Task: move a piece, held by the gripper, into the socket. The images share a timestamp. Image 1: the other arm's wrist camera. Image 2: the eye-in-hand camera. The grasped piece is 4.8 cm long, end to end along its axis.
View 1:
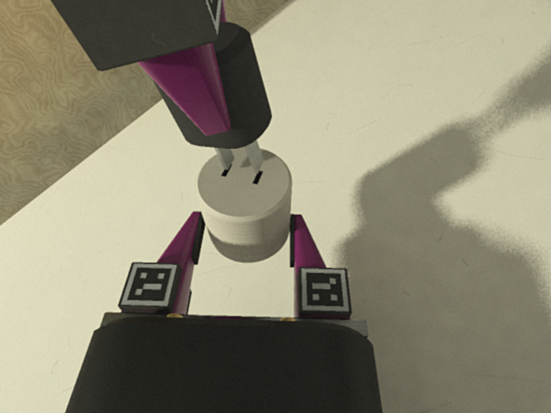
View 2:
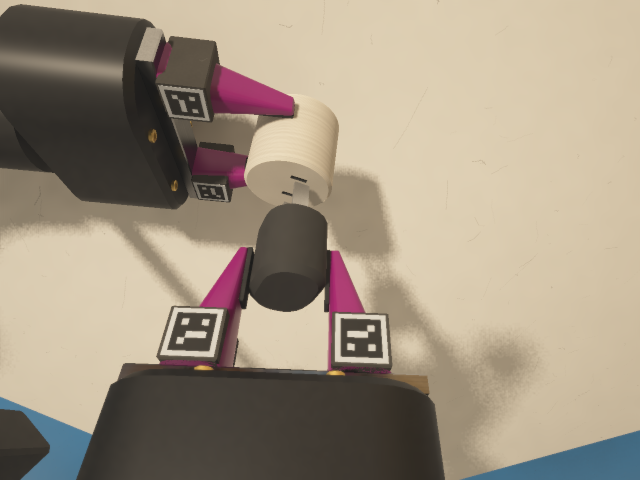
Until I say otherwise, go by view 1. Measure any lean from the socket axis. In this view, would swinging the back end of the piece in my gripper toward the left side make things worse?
Yes
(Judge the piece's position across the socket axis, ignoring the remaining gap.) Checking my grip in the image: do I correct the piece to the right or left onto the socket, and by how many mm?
Left, 1.2 mm
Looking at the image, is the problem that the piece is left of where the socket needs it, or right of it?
It's right of it.
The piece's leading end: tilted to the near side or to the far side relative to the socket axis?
near side
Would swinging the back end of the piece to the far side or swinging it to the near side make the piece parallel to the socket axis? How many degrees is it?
5° to the near side
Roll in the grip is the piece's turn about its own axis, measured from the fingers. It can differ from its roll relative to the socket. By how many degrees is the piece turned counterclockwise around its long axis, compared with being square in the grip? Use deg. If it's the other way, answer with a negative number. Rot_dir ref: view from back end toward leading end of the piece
-24
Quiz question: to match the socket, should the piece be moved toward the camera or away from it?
Toward it
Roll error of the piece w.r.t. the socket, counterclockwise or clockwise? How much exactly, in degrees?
2° clockwise
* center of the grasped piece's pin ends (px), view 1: (244, 166)
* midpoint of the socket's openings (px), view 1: (242, 173)
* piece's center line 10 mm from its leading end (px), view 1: (236, 146)
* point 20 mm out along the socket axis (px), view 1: (236, 134)
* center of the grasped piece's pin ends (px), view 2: (296, 194)
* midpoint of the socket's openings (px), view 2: (294, 187)
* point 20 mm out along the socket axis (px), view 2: (286, 228)
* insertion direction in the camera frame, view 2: [0.11, -0.89, 0.44]
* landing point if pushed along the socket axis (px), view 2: (297, 188)
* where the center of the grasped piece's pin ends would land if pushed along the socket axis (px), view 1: (245, 171)
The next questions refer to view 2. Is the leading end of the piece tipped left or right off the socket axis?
left
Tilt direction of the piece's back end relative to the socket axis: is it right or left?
right
